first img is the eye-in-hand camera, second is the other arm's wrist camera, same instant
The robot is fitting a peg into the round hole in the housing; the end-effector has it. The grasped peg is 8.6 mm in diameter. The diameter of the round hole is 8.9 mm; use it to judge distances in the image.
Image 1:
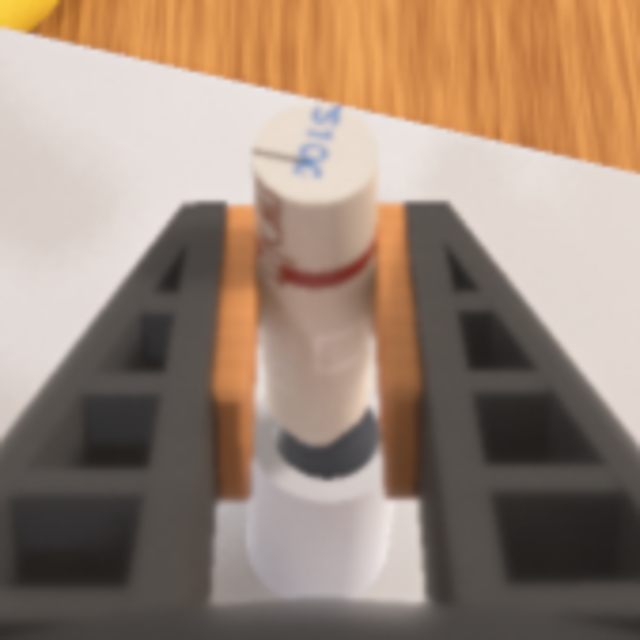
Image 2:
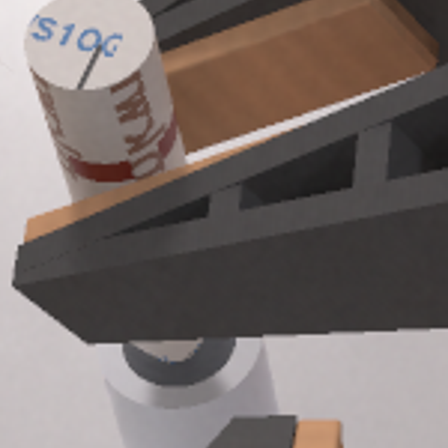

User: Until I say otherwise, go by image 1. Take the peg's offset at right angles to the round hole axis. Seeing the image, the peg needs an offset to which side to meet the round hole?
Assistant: The right

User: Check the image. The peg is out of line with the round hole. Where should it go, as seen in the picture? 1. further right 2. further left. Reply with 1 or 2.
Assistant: 1

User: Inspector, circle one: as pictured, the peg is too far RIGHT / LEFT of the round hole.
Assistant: Left

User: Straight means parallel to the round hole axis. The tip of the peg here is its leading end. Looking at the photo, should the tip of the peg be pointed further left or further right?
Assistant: It should be pointed further left.

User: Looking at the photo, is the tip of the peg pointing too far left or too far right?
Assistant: It's pointing too far right.
